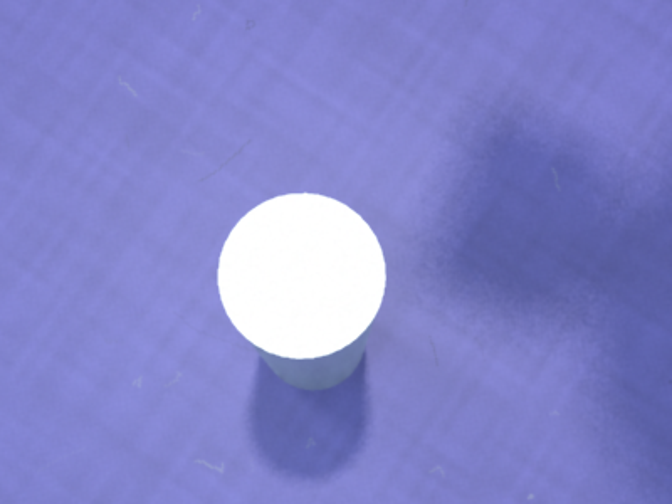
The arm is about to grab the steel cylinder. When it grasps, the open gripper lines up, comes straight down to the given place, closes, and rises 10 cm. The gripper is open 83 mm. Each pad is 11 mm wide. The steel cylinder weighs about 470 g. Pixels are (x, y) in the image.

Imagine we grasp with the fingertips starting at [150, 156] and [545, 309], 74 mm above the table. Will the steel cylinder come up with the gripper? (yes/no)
no
